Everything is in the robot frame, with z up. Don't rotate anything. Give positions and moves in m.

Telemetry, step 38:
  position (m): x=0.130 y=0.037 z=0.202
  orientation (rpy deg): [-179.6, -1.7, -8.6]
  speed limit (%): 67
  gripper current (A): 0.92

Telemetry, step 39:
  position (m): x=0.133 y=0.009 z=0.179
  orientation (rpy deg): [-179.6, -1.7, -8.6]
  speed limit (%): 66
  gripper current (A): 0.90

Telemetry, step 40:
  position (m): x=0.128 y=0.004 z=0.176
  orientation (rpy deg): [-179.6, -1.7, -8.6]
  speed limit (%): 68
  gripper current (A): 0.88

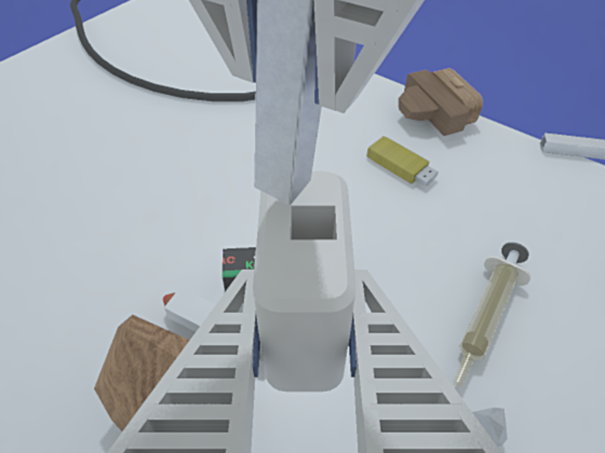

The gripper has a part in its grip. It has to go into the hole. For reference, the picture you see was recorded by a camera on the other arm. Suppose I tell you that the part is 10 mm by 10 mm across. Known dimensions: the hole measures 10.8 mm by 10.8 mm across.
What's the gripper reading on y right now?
0.004 m
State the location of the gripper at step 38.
x=0.130 y=0.037 z=0.202
